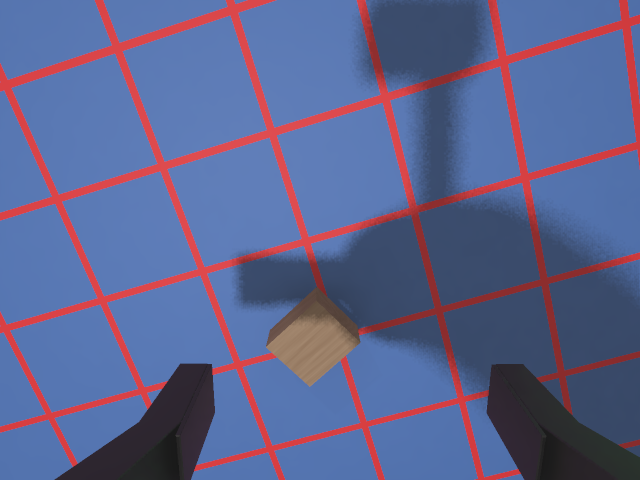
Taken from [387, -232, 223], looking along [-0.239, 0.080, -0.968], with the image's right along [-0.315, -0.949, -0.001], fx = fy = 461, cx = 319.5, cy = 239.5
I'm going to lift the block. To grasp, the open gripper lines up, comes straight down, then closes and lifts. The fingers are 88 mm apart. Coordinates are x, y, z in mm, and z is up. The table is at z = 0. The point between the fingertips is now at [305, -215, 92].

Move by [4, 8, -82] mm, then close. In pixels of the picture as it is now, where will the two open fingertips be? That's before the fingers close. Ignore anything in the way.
[232, 291] and [411, 291]

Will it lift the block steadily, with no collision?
No

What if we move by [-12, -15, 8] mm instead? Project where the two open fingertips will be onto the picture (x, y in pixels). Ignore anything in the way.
[267, 423] and [554, 424]

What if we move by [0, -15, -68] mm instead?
[276, 295] and [468, 296]
